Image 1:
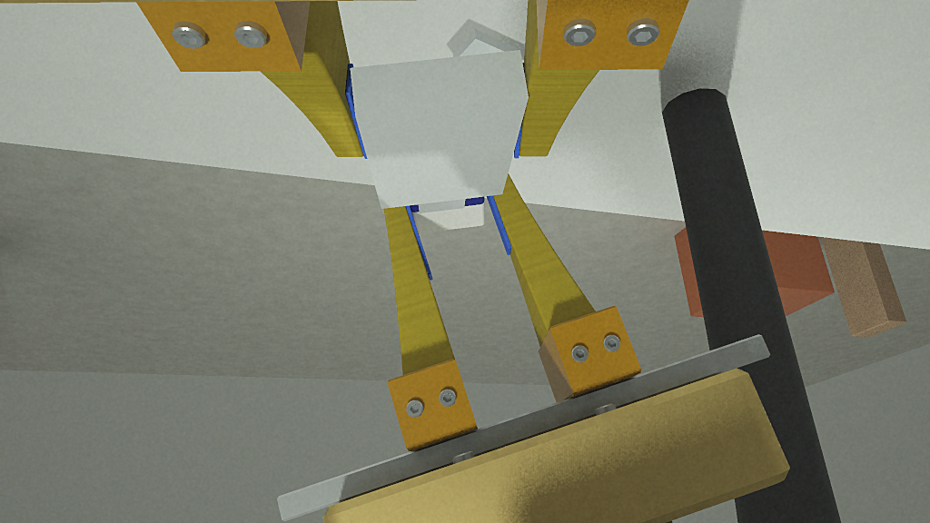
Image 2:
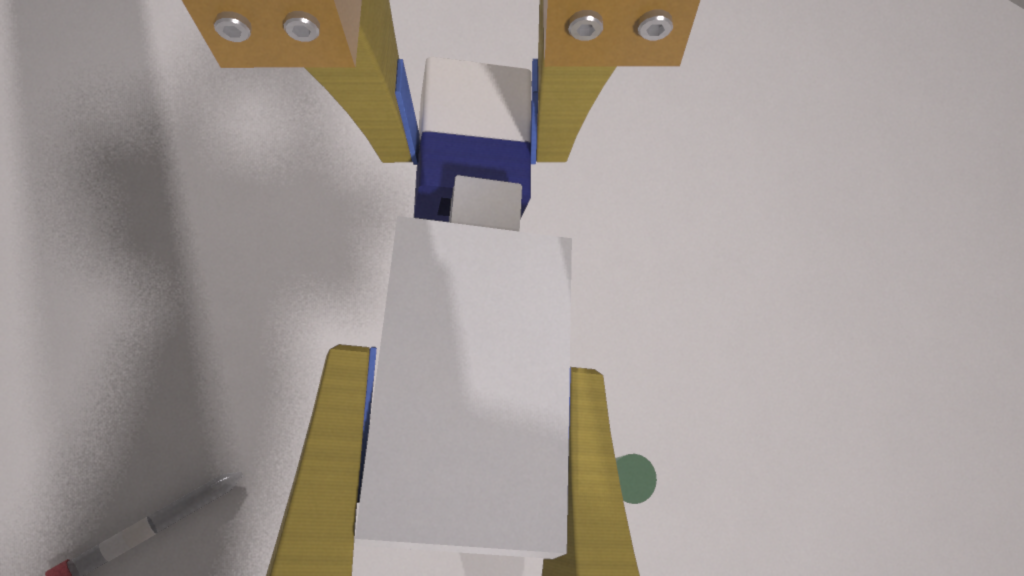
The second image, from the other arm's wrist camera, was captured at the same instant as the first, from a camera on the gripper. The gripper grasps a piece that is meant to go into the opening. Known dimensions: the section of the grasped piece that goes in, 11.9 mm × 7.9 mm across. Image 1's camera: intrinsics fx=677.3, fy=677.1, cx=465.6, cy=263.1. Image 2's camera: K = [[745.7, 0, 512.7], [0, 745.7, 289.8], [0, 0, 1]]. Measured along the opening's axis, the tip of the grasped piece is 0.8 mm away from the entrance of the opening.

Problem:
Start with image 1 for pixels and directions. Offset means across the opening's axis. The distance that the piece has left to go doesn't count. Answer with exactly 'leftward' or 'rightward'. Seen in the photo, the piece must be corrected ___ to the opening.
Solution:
rightward
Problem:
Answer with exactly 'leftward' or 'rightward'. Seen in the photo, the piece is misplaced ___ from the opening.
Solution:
leftward
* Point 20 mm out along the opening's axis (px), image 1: (436, 125)
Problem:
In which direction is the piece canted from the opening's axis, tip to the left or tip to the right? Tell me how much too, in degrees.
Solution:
3° left
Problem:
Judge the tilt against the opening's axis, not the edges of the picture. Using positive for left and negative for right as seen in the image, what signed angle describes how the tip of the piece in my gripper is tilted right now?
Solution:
3°
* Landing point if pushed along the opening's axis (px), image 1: (440, 198)
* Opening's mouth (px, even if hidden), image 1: (442, 163)
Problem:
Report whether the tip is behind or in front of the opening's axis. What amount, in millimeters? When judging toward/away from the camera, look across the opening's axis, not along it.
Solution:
10.1 mm in front
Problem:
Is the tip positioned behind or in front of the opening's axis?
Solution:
In front
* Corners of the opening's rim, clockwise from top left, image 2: (441, 197), (504, 203), (497, 220), (437, 215)
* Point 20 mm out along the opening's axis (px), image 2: (467, 307)
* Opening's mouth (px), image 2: (470, 209)
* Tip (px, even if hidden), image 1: (440, 197)
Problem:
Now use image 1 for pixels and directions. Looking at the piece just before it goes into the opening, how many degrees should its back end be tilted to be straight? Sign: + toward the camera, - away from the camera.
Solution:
-6°
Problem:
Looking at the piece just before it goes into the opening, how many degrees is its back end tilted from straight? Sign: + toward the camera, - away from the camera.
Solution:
+6°
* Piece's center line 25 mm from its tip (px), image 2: (476, 317)
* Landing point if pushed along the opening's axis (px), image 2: (486, 186)
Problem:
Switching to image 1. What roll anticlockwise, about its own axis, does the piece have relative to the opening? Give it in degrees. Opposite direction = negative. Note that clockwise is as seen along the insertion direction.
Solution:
+1
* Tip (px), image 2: (486, 190)
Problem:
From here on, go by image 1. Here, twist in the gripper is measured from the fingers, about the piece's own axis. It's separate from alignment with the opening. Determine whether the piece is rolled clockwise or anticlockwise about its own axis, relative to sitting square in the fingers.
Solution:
Anticlockwise
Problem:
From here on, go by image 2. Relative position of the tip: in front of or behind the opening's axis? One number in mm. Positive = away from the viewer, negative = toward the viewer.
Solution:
-9.9
